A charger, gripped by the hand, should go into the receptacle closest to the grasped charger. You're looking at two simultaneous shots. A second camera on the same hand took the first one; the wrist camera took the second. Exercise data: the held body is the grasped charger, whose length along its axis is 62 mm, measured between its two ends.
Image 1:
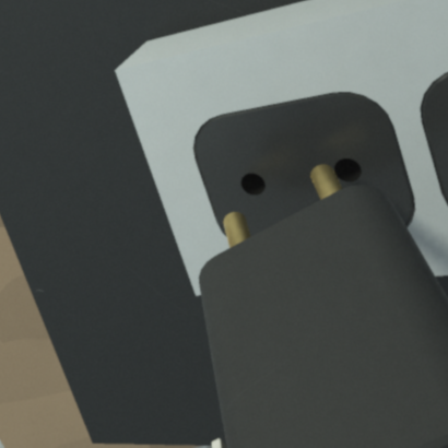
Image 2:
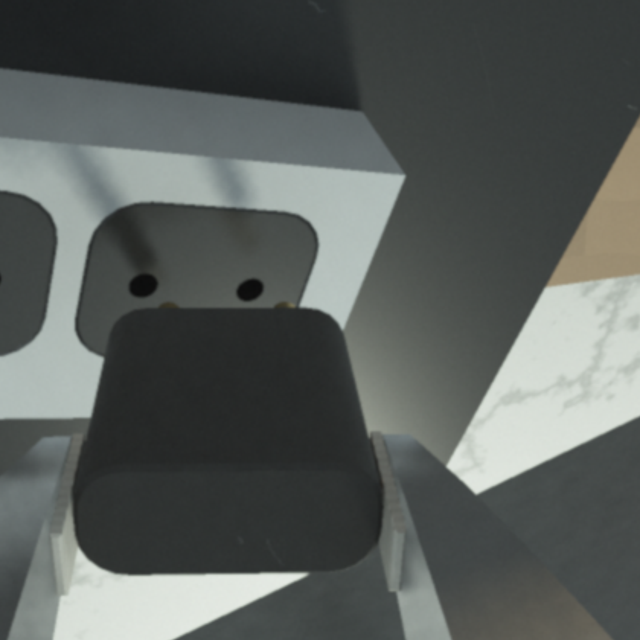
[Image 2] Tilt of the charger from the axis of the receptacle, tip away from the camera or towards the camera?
Away
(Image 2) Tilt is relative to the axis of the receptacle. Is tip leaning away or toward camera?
away
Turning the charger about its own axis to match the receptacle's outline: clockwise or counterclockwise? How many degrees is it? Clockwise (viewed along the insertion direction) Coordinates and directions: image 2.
Clockwise, 13°
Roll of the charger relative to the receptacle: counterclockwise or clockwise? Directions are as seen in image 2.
Counterclockwise
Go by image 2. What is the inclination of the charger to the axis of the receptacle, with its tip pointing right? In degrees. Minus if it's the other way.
+9
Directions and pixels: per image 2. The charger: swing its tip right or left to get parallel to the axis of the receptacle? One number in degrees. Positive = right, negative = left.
-9
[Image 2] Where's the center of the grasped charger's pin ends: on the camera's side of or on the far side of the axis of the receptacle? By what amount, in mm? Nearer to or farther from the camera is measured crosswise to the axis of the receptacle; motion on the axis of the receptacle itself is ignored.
Far side, 2 mm
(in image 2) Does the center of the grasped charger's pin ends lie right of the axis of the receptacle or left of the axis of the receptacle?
Right
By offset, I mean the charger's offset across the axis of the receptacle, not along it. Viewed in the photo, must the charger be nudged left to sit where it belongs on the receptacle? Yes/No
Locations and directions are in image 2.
Yes
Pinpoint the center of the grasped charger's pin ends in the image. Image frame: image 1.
[277, 196]
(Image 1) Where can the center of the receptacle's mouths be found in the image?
[299, 177]
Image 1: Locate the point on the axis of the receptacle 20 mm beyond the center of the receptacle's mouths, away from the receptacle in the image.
[281, 229]
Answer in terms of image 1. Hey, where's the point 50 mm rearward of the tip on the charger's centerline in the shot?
[358, 422]
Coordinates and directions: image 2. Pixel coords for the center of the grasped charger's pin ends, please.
[226, 313]
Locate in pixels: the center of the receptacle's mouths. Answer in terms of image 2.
[197, 288]
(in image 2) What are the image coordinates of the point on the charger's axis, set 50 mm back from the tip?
[228, 469]
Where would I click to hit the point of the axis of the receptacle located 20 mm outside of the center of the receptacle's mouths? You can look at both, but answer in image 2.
[230, 366]
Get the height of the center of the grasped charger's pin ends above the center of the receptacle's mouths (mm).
7 mm
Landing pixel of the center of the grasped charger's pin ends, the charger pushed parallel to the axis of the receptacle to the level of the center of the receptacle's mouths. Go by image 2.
[216, 287]
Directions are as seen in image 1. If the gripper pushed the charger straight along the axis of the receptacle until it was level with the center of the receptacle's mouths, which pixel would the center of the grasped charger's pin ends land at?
[283, 180]
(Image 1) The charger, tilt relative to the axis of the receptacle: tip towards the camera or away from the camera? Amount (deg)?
Towards, 1°
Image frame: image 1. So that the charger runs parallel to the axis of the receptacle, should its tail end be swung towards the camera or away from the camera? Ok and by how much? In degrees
Towards, 1°
